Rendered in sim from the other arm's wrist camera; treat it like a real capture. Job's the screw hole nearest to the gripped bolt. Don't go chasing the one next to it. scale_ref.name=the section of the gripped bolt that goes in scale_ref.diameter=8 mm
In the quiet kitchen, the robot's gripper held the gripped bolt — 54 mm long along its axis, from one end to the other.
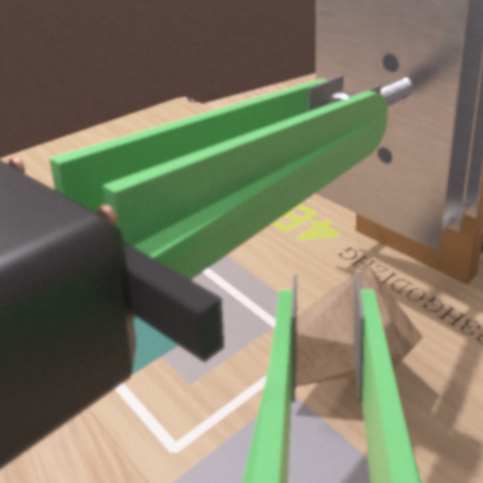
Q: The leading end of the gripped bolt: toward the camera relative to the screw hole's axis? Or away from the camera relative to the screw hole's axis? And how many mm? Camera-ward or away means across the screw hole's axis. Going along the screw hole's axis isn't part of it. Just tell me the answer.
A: toward, 3.4 mm
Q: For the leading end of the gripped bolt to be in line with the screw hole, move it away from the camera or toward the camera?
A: away
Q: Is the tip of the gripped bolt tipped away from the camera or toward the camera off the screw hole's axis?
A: away
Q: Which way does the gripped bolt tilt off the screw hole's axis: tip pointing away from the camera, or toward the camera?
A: away
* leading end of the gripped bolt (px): [405, 87]
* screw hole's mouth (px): [390, 63]
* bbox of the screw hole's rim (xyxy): [382, 53, 398, 72]
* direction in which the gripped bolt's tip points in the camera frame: [0.52, -0.25, 0.82]
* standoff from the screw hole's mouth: 2.8 mm
